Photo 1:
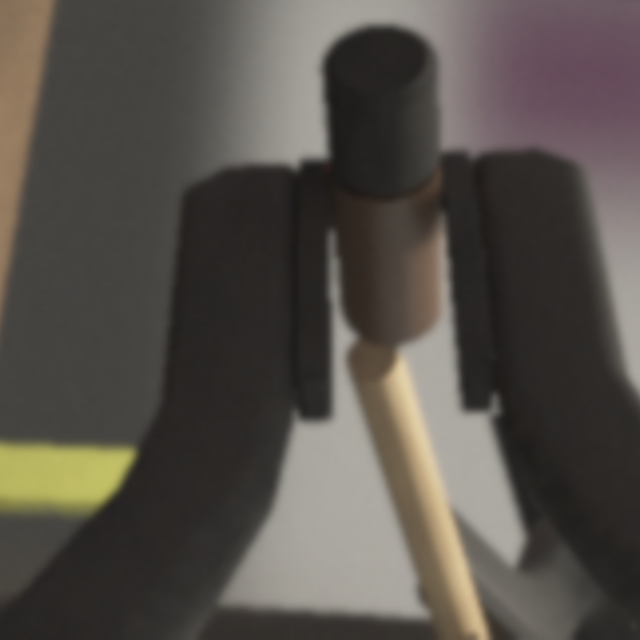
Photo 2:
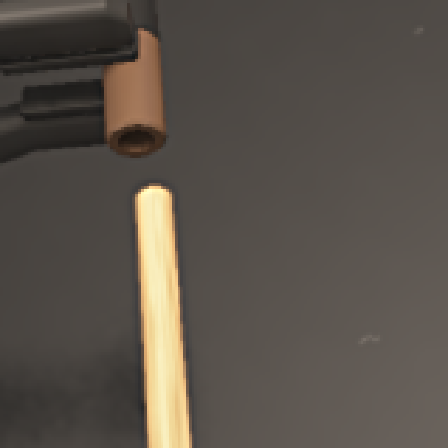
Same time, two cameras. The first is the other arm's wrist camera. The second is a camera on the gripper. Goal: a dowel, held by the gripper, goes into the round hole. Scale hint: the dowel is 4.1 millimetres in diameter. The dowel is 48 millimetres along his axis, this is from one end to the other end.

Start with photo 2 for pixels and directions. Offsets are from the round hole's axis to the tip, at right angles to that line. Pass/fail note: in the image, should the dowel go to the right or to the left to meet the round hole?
To the left
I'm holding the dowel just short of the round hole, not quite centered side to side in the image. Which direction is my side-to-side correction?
Leftward.
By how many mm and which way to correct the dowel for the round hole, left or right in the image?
1.6 mm left
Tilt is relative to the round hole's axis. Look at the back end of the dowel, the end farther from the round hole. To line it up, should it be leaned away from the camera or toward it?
Away
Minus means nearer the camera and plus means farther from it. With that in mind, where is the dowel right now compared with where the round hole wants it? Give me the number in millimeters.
+1.3 mm
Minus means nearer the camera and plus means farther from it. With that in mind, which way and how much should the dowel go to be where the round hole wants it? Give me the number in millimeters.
-1.3 mm
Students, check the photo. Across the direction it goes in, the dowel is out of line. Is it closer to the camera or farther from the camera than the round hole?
Farther
